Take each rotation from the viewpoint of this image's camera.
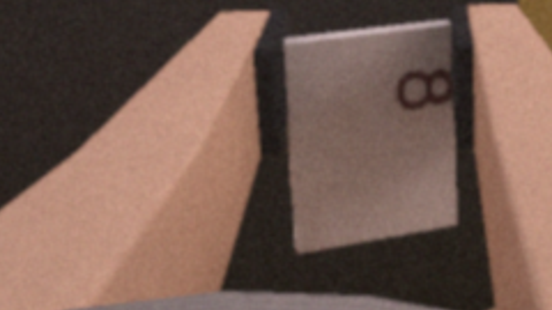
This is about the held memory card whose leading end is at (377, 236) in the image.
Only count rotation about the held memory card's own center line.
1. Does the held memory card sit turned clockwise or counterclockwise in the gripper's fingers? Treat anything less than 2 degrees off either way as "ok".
counterclockwise
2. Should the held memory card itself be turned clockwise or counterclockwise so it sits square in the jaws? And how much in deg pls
16 degrees clockwise
